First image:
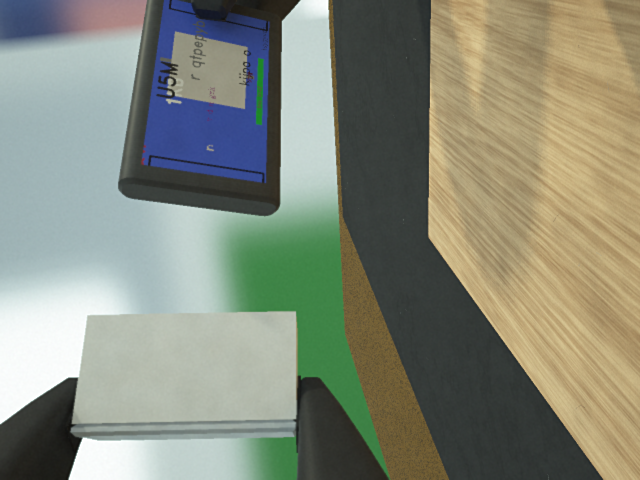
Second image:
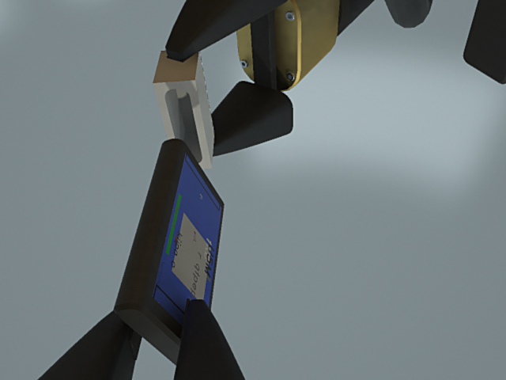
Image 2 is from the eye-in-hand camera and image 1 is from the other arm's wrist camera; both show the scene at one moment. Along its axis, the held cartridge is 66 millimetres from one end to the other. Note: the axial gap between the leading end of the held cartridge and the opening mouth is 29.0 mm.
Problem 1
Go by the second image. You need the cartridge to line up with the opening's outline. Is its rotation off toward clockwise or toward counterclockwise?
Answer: It's off toward counterclockwise.
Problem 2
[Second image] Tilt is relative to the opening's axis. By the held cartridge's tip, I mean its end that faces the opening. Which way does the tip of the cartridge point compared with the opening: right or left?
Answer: Right
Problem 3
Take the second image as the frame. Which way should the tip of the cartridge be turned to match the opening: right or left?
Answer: Left
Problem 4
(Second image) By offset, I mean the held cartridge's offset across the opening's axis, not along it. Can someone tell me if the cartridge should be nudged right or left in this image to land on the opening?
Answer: It should be nudged left.
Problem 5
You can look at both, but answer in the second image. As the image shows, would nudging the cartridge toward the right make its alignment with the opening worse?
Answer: Yes
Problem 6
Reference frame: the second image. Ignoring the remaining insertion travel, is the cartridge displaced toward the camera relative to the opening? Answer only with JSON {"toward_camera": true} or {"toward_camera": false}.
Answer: {"toward_camera": true}
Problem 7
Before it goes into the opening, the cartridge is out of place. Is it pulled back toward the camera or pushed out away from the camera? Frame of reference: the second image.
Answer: Pulled back
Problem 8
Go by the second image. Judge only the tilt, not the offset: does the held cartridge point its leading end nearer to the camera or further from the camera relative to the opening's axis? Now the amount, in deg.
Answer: 1.0 deg nearer
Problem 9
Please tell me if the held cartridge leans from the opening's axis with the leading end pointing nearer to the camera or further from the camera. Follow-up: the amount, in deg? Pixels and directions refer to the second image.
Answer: 1.0 deg nearer
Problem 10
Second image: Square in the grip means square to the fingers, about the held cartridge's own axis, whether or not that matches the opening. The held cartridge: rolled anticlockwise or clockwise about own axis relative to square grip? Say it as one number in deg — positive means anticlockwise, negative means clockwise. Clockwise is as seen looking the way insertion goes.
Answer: 20.1
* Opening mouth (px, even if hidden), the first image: (198, 322)
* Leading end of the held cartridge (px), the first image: (201, 201)
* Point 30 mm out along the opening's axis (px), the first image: (205, 209)
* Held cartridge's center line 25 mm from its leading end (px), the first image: (207, 120)
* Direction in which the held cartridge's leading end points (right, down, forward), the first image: [0.02, 0.89, -0.45]
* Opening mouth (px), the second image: (184, 129)
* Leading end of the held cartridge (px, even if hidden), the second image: (195, 175)
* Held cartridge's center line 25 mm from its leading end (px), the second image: (184, 227)
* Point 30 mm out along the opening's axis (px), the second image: (177, 179)
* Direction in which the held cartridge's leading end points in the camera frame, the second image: [0.05, -0.71, 0.70]
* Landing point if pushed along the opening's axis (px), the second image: (200, 128)
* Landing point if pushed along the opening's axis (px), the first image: (193, 314)
